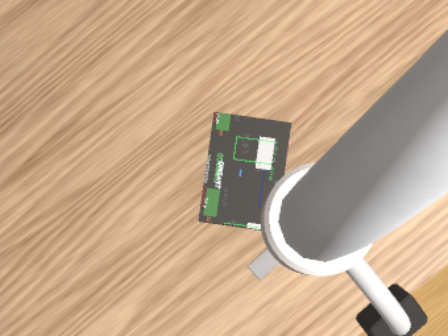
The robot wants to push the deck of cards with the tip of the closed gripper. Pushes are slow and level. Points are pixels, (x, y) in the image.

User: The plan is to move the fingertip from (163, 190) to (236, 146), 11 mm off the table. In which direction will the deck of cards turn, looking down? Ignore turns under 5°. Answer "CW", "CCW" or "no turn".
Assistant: CW
